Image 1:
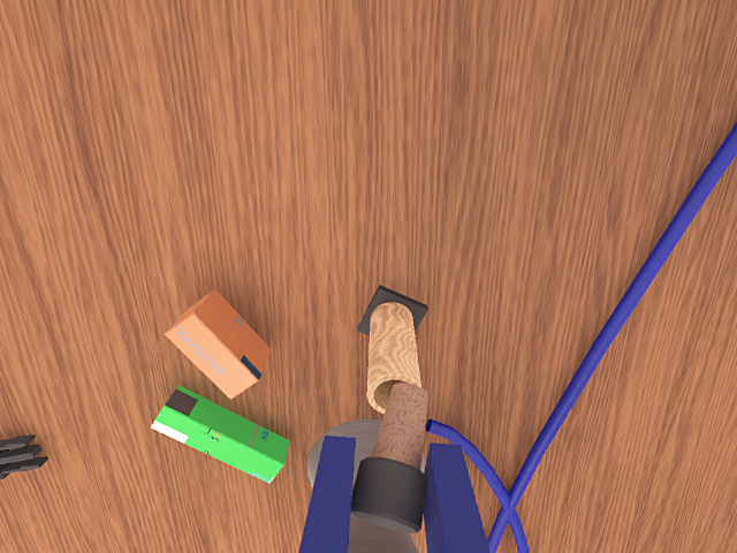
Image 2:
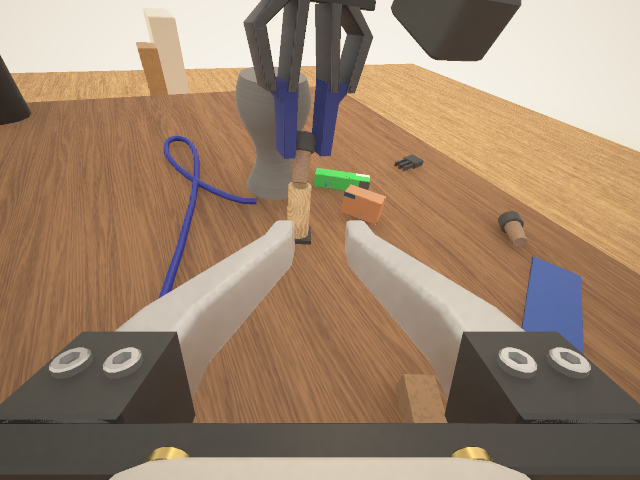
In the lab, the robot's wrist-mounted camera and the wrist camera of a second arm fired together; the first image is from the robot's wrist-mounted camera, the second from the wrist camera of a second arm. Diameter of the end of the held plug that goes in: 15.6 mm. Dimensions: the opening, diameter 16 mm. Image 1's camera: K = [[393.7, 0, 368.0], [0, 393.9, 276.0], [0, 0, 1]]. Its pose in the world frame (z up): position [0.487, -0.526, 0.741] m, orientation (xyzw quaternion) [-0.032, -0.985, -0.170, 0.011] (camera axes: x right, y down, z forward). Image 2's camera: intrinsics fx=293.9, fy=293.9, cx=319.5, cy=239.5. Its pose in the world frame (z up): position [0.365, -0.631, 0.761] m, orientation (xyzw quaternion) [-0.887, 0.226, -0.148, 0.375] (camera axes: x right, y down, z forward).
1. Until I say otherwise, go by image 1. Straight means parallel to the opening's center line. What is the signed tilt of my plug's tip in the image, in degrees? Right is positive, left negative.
15°

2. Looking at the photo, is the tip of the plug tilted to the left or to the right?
To the right.

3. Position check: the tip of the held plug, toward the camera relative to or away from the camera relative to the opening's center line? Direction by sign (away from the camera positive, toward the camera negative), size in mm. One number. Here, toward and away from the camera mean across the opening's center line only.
-8.6

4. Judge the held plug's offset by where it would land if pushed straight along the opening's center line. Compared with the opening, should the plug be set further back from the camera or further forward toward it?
Further back

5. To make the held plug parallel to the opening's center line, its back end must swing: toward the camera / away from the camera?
Toward

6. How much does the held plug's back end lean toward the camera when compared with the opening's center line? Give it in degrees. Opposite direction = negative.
-23
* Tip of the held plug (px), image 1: [410, 391]
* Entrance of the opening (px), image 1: [394, 395]
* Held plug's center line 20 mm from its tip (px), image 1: [398, 449]
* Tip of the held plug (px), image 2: [299, 182]
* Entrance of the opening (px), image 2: [300, 185]
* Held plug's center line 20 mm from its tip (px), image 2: [301, 159]
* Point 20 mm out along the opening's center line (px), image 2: [301, 163]
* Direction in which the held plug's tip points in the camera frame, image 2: [-0.09, 0.99, 0.11]
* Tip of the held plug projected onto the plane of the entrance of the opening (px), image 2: [299, 190]
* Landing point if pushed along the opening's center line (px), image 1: [409, 377]

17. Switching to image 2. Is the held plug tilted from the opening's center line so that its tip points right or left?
Left

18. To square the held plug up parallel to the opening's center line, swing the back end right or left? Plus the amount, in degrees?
2° left

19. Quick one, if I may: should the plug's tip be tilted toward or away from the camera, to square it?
Away
